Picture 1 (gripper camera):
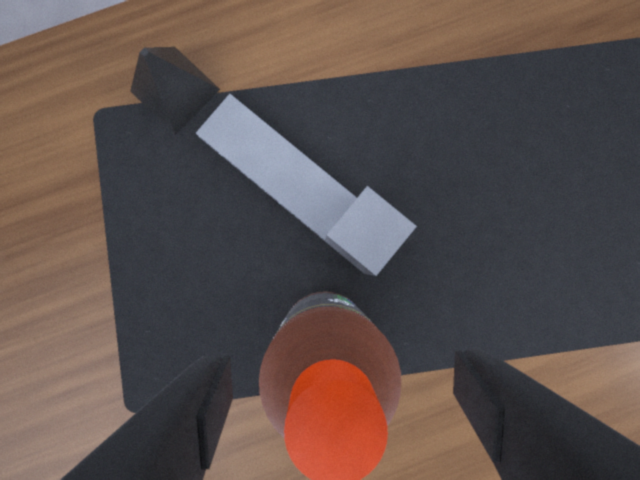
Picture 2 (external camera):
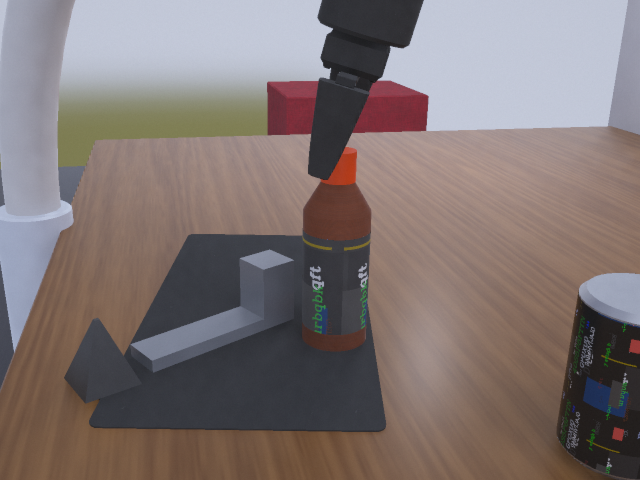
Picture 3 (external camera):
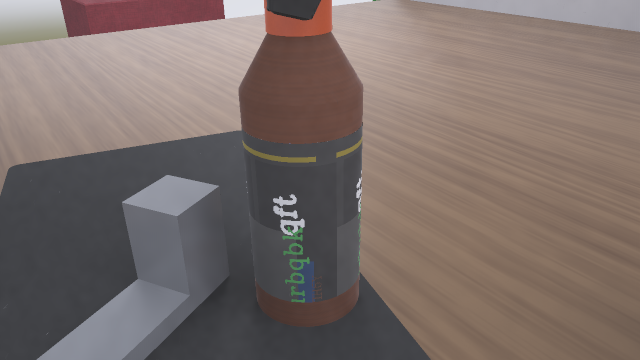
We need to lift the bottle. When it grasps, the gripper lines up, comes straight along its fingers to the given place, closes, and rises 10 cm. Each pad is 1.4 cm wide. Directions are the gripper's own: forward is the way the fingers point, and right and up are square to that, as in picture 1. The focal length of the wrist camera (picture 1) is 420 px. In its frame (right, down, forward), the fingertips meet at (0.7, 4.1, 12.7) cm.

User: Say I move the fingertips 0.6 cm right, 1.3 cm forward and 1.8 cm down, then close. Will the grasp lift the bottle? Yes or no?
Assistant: Yes

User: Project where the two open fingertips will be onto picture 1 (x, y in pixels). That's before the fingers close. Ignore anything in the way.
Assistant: (259, 404) and (455, 399)
